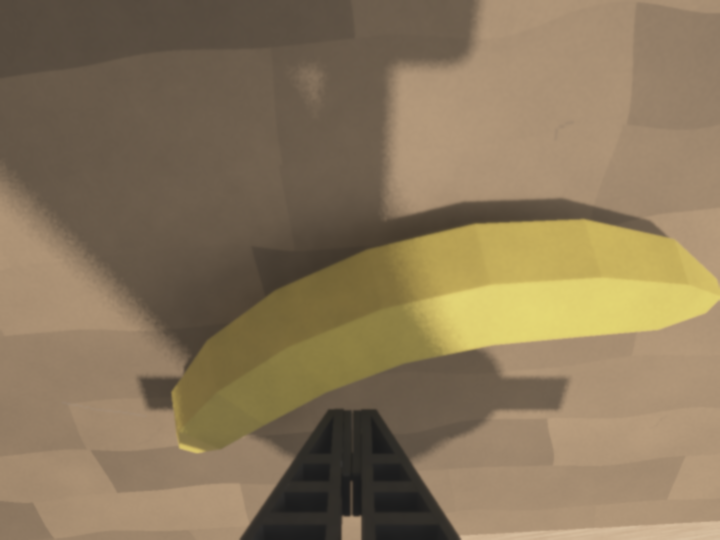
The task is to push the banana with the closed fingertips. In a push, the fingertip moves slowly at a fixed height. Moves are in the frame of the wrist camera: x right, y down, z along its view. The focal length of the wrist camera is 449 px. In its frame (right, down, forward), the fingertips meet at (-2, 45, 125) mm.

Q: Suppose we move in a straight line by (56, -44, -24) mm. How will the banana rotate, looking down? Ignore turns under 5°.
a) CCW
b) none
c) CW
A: a

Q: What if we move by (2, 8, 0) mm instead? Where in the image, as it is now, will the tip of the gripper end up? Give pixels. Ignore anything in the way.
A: (360, 459)

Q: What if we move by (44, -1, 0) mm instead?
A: (509, 426)
